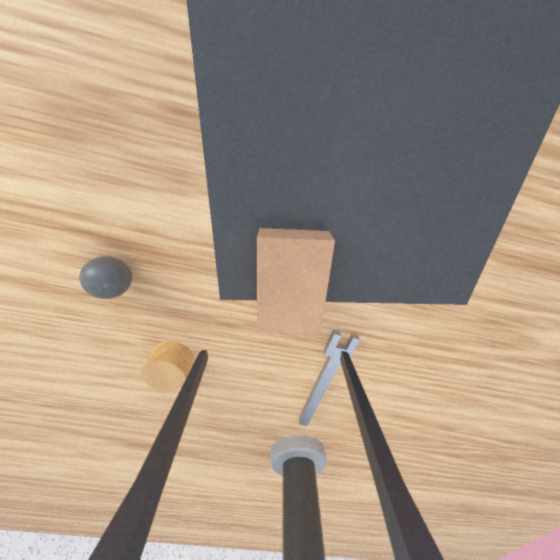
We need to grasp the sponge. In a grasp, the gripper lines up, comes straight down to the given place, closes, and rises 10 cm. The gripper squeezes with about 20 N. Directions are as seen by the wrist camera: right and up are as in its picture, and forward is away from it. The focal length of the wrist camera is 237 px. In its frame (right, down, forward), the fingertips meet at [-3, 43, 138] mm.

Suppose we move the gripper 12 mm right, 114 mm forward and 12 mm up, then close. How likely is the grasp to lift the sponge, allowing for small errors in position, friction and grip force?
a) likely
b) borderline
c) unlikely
a

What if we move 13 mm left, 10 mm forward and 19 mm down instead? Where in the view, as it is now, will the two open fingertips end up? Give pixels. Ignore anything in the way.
[191, 379] and [315, 380]

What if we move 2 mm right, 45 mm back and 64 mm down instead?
[178, 552] and [375, 553]

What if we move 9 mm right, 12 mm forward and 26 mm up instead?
[228, 306] and [349, 307]

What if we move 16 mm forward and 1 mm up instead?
[215, 344] and [334, 345]
